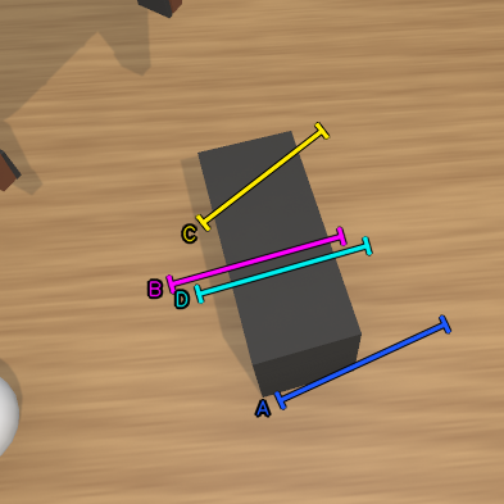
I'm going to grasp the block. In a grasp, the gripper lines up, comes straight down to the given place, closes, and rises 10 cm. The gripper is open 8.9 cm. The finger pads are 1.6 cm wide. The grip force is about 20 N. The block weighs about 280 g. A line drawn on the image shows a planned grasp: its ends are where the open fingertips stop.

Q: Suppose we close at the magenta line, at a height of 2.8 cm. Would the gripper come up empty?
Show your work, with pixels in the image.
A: Open fingertips: [171, 284] and [341, 236]
Way in: clear.
The fingers overlap it by 2.9 cm from their tips.
Width at the pads: 4.7 cm
Once gripped, the pads press on it head-on.
Weight: about 280 g
Center of mass: [277, 263], 0.5 cm horizontally from the middle of where it's gripped
The pads can hold that.
Answer: No.
